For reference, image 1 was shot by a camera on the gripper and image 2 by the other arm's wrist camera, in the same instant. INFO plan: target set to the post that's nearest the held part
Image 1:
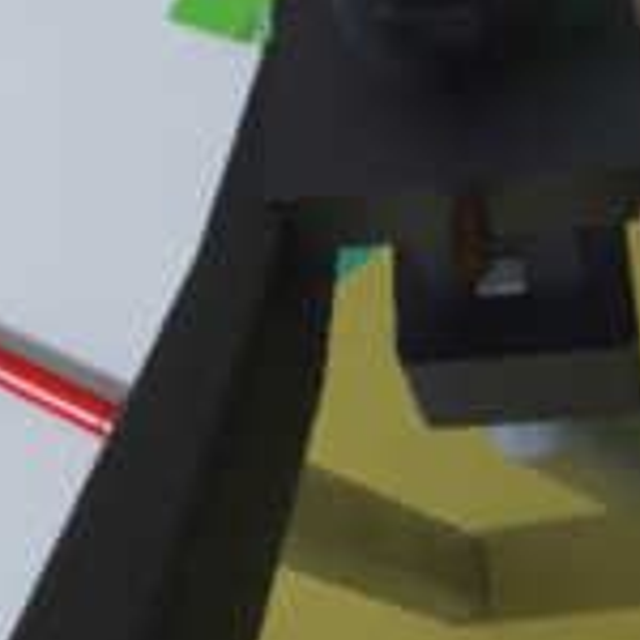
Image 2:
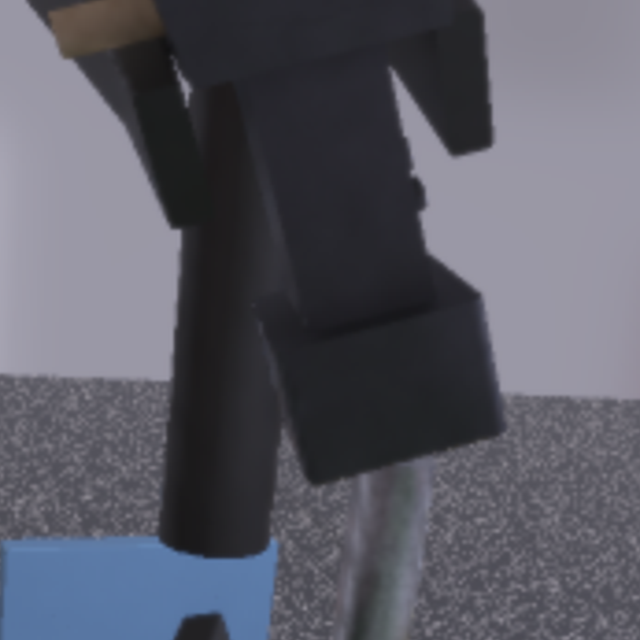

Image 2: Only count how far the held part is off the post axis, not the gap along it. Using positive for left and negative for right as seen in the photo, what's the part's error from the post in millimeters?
+1.4 mm
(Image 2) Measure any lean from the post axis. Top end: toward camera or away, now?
toward
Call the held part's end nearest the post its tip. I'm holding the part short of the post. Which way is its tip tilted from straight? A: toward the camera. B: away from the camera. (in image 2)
B
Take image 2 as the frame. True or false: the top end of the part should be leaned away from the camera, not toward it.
True
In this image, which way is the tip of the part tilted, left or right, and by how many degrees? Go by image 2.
Right, 19 degrees
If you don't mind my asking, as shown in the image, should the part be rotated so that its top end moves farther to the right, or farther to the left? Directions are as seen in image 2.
Its top end should move 19° farther to the right.
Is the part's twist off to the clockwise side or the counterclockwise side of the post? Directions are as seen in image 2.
counterclockwise
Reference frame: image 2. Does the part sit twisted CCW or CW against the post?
It sits twisted 3° CCW.
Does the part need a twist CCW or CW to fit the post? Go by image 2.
It needs a 3° twist CW.
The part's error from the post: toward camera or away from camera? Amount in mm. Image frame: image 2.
Toward camera, 7.1 mm.
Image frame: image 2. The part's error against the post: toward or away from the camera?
Toward
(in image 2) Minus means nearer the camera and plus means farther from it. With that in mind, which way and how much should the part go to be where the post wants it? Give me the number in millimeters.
+7.1 mm
